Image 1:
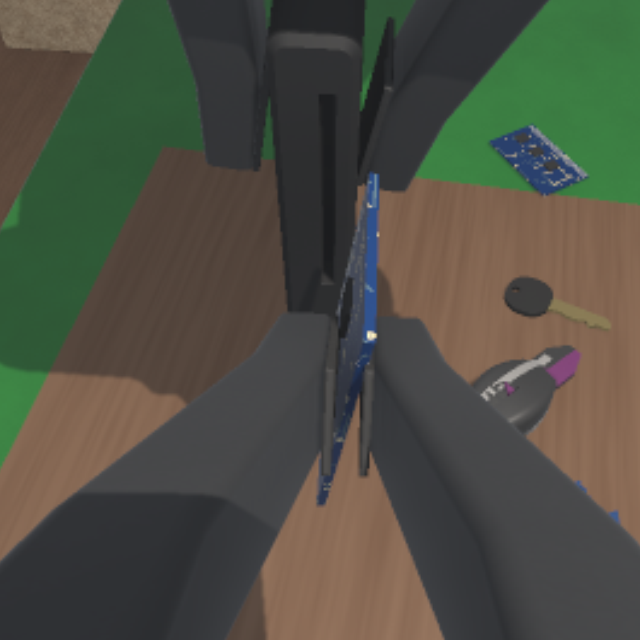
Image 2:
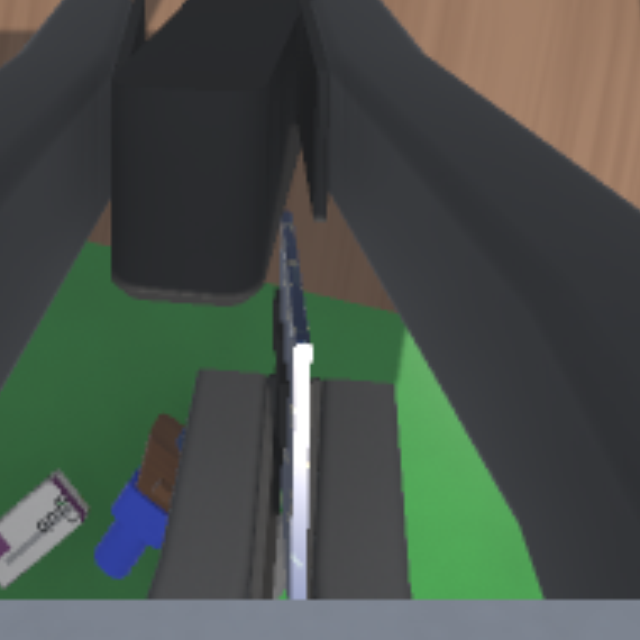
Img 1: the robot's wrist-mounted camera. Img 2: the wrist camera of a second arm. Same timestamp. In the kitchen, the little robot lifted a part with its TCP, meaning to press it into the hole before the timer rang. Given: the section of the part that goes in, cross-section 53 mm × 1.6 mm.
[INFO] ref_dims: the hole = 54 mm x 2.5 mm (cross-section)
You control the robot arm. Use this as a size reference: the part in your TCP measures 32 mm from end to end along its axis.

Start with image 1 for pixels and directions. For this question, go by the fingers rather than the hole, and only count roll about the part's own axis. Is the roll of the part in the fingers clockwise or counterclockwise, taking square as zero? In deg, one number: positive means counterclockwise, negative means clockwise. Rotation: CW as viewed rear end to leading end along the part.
-7
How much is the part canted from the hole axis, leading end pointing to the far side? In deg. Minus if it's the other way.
6
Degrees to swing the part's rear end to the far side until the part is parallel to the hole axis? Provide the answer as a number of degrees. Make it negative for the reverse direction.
6
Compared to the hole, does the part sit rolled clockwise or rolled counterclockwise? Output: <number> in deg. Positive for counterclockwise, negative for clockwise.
-7
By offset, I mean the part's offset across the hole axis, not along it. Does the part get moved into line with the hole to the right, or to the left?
left
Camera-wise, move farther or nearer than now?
Nearer
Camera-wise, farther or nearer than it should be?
Farther
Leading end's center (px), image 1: (348, 279)
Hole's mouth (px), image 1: (327, 204)
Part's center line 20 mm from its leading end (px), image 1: (344, 372)
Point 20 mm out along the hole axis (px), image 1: (319, 296)
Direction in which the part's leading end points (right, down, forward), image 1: [0.04, -0.79, 0.61]
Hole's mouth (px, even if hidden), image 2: (253, 175)
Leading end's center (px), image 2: (293, 265)
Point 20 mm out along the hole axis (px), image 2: (250, 331)
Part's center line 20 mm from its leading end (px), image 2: (290, 421)
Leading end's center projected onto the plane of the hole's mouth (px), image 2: (295, 165)
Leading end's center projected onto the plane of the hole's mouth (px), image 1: (352, 221)
